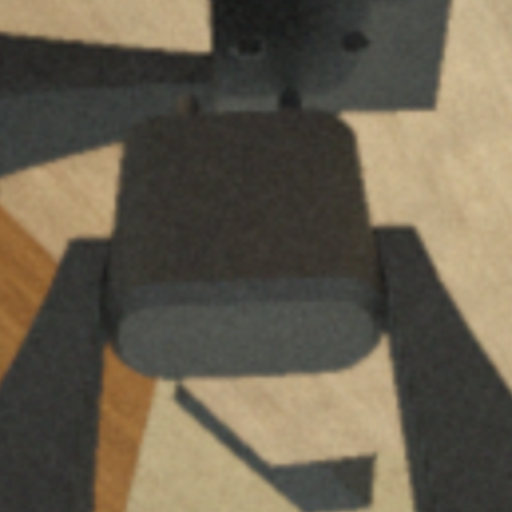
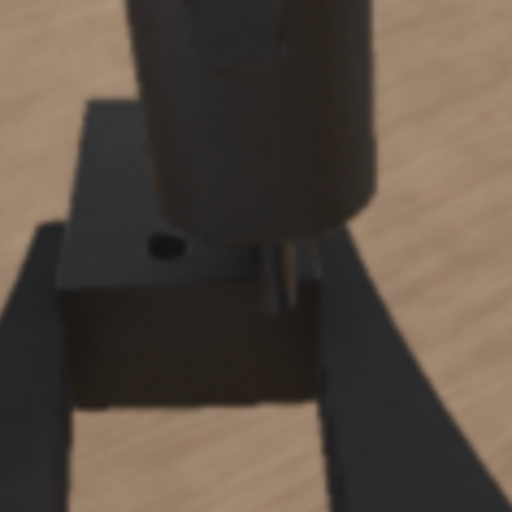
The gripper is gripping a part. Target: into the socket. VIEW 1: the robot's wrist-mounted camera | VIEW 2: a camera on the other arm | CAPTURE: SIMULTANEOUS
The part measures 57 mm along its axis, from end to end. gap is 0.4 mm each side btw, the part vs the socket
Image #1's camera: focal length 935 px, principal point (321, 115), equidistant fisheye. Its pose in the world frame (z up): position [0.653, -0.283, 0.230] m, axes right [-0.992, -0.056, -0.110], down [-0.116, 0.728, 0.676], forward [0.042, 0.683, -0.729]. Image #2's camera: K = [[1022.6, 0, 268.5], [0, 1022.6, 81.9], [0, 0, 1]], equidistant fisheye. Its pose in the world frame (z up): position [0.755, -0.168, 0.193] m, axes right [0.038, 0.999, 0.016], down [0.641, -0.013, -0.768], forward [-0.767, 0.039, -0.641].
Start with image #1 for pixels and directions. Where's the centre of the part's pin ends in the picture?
(238, 99)
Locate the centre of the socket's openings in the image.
(302, 46)
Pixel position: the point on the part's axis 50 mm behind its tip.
(244, 304)
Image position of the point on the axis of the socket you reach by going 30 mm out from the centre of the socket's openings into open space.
(314, 166)
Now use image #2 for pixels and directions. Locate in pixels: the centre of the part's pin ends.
(270, 251)
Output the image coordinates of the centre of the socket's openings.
(168, 198)
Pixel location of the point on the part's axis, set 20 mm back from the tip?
(256, 106)
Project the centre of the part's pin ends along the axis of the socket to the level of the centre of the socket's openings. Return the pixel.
(270, 253)
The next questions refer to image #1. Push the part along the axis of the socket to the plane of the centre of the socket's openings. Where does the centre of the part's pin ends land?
(238, 98)
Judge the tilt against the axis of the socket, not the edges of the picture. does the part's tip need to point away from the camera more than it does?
no
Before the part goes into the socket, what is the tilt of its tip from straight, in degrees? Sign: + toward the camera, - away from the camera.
-4.7°
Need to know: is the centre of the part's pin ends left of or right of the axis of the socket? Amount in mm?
left, 12.3 mm
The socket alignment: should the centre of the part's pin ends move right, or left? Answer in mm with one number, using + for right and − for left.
12.3
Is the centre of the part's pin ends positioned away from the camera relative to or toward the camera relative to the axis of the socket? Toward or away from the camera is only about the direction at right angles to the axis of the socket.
away
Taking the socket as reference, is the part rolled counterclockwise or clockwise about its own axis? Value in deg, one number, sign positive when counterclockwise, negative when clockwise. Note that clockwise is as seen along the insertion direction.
0.0
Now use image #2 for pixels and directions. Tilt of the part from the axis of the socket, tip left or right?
right
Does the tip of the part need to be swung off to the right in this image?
No.
